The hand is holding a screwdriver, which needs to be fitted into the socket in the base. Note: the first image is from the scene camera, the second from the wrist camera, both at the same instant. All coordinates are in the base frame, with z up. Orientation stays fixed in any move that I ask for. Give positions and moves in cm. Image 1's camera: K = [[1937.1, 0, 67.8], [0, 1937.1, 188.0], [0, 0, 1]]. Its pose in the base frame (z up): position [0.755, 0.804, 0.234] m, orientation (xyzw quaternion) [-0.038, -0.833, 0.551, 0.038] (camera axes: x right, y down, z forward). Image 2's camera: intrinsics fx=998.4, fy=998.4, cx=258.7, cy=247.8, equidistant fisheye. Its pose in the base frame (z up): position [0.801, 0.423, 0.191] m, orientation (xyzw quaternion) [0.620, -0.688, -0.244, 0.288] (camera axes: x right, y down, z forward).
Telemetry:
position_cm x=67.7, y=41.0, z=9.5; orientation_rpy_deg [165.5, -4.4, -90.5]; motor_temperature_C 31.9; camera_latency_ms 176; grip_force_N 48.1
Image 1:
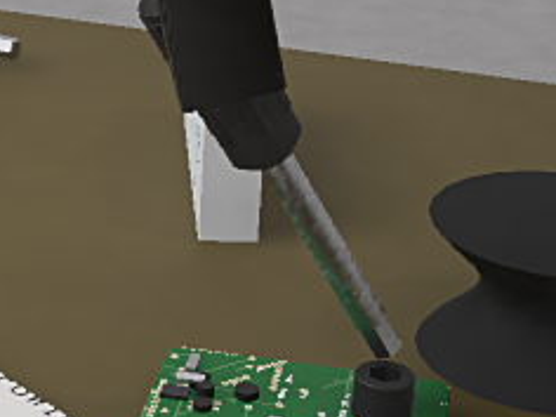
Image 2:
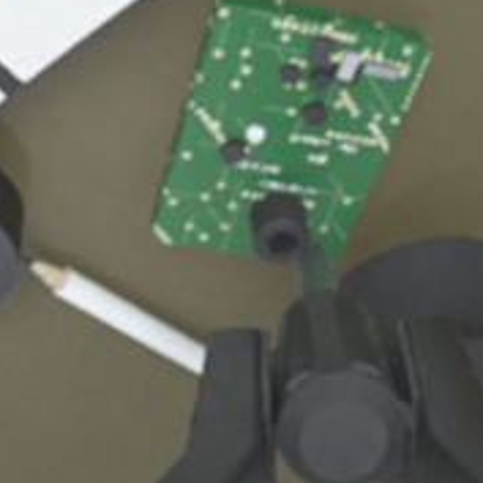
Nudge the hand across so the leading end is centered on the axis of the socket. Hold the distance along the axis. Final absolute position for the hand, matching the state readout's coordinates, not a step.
x=67.9, y=41.7, z=9.5
